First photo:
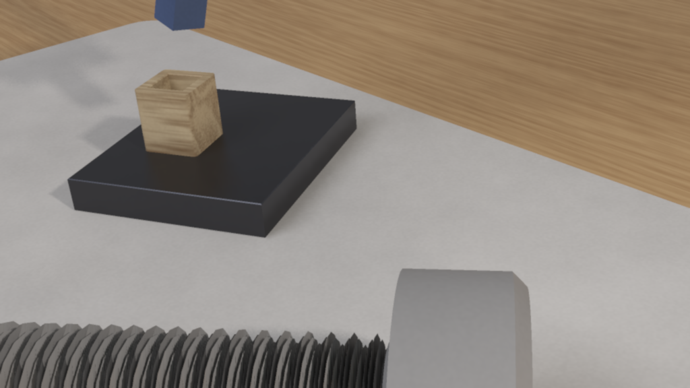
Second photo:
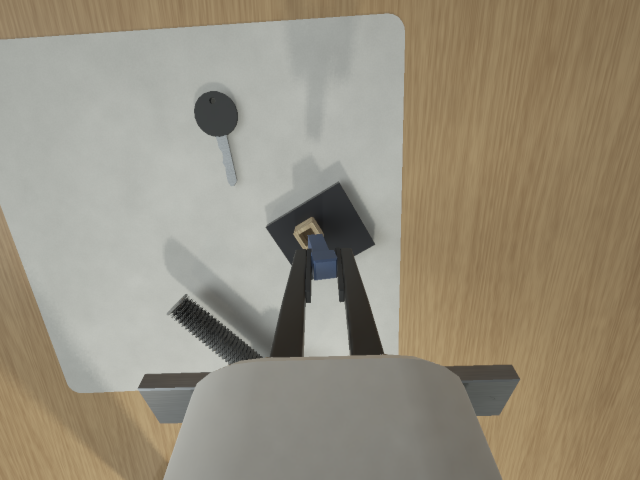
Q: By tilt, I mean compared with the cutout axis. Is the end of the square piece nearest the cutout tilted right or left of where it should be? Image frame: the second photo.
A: left
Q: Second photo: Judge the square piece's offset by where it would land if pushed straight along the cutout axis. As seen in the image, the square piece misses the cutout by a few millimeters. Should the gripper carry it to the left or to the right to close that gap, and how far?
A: To the left, 4.3 mm
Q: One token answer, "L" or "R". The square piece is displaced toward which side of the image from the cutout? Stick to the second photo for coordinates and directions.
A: R
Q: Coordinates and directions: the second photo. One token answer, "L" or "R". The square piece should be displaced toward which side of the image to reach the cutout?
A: L
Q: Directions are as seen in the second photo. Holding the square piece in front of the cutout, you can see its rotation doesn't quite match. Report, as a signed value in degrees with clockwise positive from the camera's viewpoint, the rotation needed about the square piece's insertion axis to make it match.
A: -29 degrees
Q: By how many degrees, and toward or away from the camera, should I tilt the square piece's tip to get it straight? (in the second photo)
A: 9 degrees, away from the camera.
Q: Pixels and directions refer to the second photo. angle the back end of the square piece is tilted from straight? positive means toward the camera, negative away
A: -9°
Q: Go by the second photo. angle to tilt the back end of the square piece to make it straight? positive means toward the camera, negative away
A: +9°
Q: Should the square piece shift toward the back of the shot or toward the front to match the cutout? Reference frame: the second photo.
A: Toward the back
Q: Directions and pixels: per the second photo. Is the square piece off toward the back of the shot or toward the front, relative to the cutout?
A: Toward the front
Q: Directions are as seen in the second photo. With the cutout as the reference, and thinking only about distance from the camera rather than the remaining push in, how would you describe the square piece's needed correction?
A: Further from the camera
